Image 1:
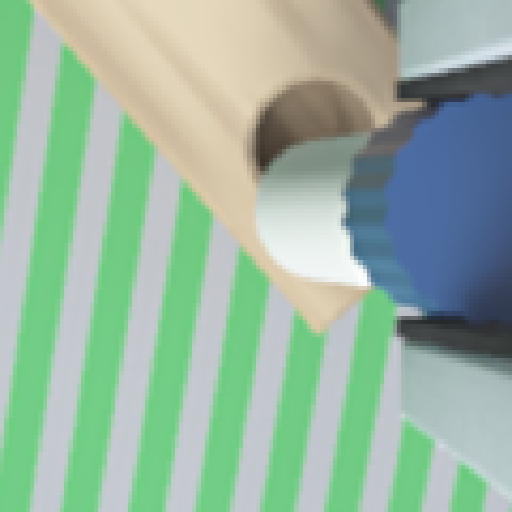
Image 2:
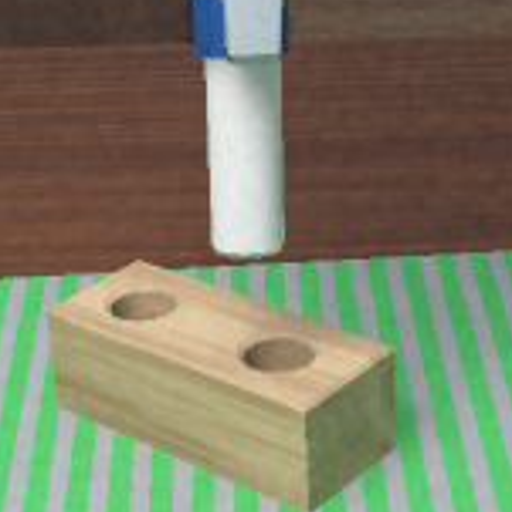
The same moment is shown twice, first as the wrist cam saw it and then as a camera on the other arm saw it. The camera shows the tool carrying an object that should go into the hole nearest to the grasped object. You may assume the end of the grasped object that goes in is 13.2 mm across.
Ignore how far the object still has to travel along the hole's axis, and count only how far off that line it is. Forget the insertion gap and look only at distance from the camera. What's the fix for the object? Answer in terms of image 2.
Move it away from the camera.
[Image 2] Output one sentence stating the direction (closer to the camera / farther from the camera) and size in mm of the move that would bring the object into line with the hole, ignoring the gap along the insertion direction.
Move it 3 mm farther from the camera.
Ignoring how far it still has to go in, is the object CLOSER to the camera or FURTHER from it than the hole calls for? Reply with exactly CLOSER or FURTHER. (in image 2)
CLOSER
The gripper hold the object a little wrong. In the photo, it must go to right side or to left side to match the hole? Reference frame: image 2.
Right side
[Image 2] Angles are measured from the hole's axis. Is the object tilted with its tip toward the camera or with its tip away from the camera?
It's tilted 11.4° with its tip toward the camera.
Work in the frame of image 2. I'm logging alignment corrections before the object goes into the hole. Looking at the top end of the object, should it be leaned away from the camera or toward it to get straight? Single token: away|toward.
toward
